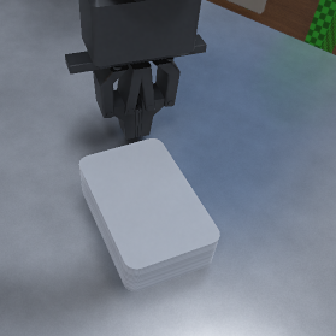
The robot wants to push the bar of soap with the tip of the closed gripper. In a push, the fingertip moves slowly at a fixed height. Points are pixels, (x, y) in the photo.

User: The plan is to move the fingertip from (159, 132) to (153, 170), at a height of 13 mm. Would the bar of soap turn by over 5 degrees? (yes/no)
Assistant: no

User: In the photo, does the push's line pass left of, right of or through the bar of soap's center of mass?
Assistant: Through it

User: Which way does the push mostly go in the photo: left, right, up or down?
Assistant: down
